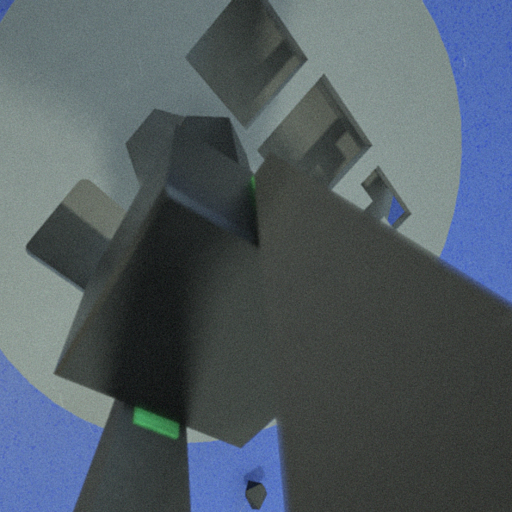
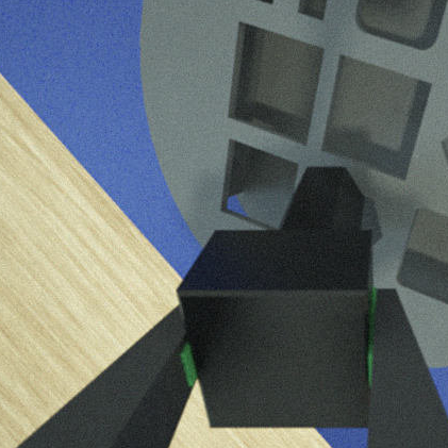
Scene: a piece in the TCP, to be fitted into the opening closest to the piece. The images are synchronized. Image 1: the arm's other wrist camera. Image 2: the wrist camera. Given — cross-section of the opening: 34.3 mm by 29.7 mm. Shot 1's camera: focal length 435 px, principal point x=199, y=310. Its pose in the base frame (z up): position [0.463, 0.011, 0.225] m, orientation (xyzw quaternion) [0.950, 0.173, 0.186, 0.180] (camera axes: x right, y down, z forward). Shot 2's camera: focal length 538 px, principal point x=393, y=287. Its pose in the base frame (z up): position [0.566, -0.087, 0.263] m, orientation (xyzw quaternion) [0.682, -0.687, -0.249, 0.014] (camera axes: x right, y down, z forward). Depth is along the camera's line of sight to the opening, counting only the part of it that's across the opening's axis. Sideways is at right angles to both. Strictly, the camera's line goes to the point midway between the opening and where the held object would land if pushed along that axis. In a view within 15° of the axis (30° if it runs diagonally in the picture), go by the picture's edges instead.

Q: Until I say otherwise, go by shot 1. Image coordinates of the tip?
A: x=206, y=154
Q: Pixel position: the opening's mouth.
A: x=167, y=154
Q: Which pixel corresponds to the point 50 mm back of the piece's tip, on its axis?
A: x=207, y=205
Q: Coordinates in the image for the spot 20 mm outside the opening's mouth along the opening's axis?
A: x=180, y=159
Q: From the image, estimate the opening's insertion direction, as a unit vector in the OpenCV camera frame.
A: [-0.29, -0.41, 0.87]
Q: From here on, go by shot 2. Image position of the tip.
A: x=328, y=197
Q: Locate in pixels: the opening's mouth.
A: x=348, y=223
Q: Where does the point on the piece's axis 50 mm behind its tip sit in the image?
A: x=313, y=250
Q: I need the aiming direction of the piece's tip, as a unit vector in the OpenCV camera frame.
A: [0.00, -0.52, 0.85]
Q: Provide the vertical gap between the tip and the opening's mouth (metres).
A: 0.0053 m
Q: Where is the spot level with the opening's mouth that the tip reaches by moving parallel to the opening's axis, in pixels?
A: x=333, y=194
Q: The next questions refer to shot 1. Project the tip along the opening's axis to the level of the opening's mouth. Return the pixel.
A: x=202, y=152
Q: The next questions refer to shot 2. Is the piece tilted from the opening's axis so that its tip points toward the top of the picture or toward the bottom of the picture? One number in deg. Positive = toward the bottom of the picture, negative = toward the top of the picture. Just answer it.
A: -17.3
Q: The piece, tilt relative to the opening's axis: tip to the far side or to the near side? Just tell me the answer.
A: Far side
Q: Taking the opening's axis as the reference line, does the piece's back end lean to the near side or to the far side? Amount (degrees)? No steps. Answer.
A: Near side, 11.5°
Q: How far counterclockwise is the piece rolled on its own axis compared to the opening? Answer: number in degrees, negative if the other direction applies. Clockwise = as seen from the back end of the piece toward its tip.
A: 14.2
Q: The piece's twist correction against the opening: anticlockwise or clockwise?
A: The twist correction is clockwise.
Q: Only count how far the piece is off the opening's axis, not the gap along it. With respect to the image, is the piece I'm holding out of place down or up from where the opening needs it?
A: up
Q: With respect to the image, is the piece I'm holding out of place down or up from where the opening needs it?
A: up
